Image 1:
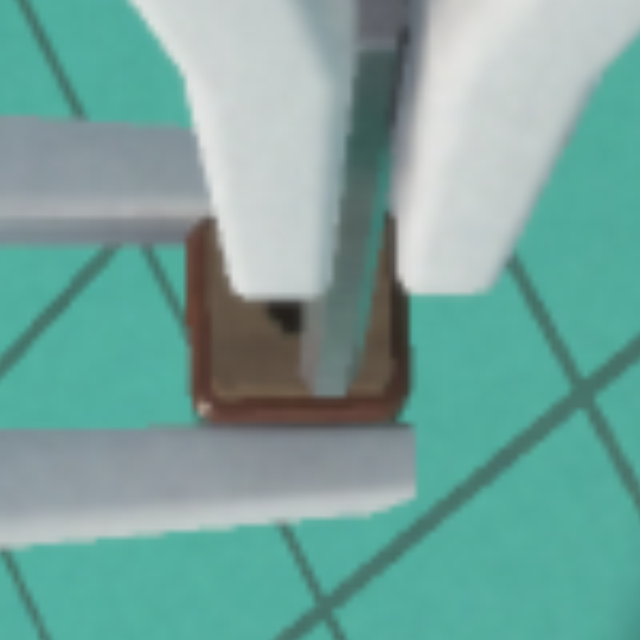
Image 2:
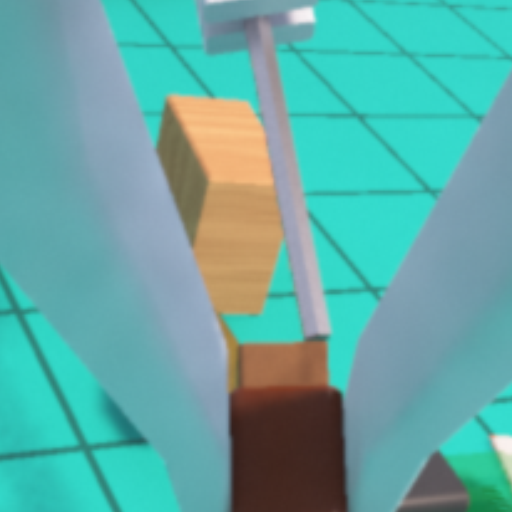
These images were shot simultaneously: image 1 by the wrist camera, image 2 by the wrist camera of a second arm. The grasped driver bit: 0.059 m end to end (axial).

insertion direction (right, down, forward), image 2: [0.02, 0.98, -0.18]
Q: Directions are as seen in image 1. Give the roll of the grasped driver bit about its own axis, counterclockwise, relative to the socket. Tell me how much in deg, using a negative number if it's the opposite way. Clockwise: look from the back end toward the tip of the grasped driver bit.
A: 0
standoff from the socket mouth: 2 mm
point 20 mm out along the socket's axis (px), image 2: (275, 196)
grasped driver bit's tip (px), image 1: (329, 372)
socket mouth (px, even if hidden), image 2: (280, 354)
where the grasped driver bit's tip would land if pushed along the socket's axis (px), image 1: (328, 377)
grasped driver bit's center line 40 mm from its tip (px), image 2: (259, 41)
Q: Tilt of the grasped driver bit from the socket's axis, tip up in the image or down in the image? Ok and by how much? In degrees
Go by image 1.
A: down, 8°
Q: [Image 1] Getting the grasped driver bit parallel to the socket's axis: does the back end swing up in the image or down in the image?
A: down
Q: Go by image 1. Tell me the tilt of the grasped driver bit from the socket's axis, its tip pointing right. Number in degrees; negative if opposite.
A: -1
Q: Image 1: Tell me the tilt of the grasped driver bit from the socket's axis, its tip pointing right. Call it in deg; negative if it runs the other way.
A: -1
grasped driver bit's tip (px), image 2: (318, 339)
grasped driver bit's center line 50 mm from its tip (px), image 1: (365, 83)
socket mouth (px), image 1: (299, 302)
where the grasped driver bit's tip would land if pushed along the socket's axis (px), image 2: (318, 357)
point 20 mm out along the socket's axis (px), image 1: (303, 251)
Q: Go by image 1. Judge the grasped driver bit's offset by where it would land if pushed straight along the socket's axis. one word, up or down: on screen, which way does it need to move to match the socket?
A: up
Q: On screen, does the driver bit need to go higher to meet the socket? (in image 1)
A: Yes
